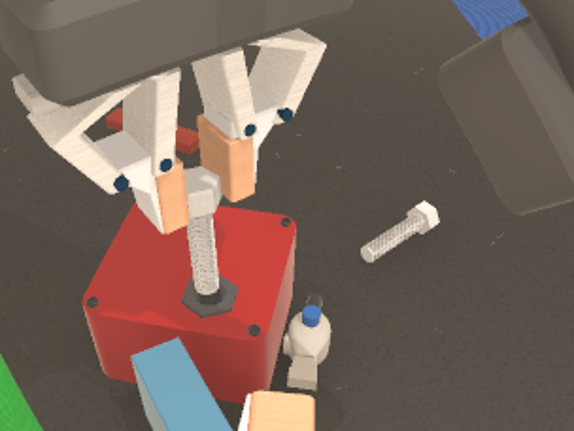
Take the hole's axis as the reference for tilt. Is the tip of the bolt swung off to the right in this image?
Yes.

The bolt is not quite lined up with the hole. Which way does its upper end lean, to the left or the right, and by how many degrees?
To the left, 2°

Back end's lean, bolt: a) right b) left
b

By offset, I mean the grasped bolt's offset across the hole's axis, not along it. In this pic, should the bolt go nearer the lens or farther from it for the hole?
Farther

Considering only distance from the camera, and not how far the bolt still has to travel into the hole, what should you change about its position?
Move it farther from the camera
